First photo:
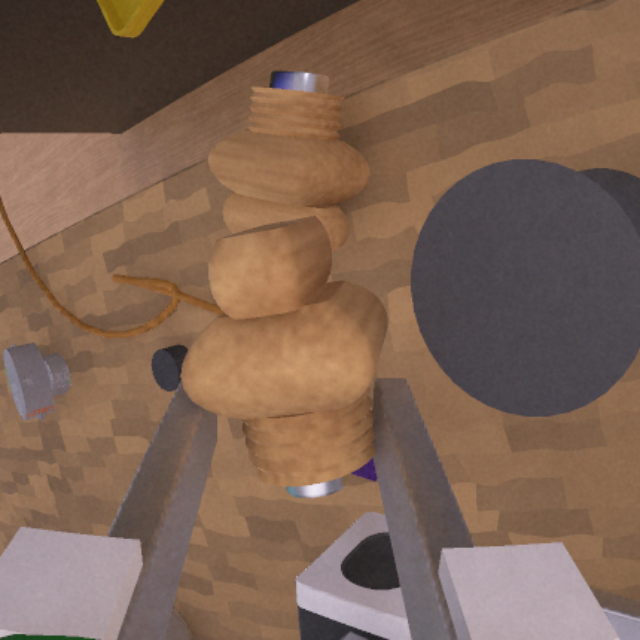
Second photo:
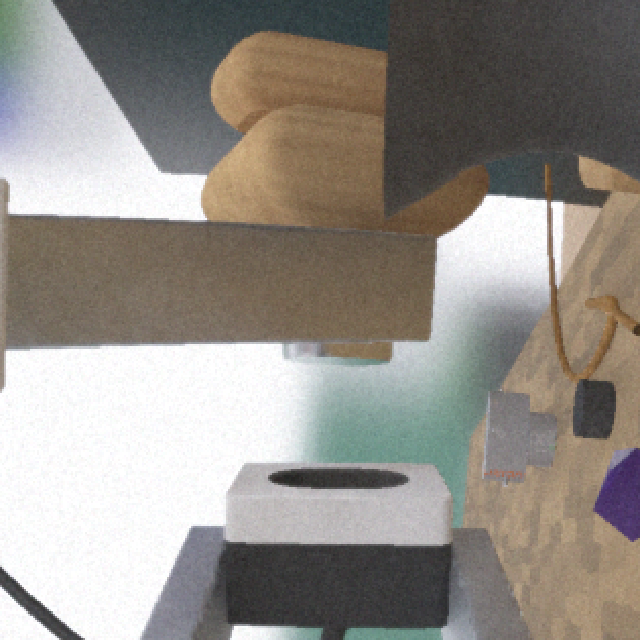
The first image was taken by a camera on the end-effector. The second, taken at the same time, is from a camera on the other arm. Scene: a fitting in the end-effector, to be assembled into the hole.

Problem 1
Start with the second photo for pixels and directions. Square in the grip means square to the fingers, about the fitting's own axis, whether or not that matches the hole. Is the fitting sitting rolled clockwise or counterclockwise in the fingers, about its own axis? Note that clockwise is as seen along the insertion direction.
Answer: clockwise
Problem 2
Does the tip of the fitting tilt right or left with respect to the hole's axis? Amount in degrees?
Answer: 0 degrees
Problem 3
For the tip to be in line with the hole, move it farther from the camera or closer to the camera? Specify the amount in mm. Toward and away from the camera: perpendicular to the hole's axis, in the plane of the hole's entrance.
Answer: 20 mm closer
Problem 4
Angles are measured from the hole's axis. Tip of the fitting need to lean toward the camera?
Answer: No
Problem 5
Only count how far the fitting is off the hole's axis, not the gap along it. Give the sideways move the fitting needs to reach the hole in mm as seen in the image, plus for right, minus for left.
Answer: +1 mm
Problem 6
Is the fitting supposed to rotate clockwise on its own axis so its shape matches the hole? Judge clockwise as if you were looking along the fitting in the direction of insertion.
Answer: yes
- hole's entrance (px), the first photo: (386, 559)
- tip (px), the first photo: (320, 478)
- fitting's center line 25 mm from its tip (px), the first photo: (302, 391)
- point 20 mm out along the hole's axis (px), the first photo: (386, 497)
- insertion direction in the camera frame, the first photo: [0.04, 0.97, 0.23]
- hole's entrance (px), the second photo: (339, 477)
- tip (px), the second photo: (336, 361)
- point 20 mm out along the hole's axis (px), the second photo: (340, 373)
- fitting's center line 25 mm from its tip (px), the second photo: (338, 244)
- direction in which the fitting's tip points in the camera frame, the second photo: [-0.01, 1.00, -0.04]
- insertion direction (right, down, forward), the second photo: [-0.01, 0.99, 0.13]
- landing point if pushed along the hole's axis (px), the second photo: (335, 459)
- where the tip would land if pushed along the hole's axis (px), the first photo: (323, 541)
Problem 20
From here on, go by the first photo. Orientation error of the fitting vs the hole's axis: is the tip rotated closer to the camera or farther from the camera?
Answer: closer
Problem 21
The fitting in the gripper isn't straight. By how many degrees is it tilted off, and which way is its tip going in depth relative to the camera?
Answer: 5°, tip toward the camera
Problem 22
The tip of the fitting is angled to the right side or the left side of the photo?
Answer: It is angled to the right side.
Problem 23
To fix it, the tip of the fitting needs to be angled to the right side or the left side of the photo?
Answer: It needs to be angled to the left side.
